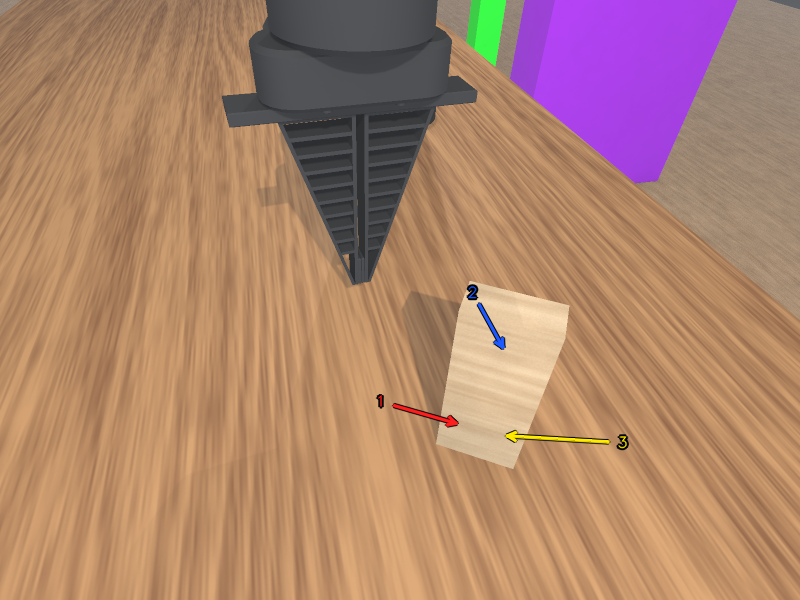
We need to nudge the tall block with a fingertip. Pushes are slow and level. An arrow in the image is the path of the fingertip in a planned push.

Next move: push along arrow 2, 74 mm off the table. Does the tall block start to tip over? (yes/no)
yes

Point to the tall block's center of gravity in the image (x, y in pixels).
[493, 384]
